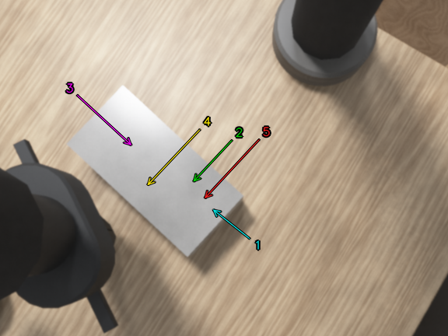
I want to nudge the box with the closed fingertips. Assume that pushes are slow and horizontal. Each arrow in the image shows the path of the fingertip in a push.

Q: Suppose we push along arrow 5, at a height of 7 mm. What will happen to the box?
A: It slides, and turns clockwise by about 20° (seen from above).
